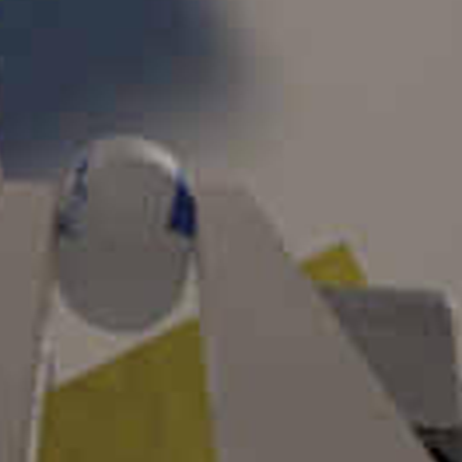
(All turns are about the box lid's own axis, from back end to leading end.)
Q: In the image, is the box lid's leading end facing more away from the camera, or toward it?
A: Away

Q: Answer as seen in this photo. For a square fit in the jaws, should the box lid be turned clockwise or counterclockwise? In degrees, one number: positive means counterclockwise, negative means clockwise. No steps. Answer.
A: 16

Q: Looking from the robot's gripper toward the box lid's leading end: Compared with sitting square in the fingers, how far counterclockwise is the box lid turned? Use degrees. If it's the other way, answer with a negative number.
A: -16

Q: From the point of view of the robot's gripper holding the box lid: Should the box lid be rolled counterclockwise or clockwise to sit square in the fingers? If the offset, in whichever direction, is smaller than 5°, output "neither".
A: Counterclockwise
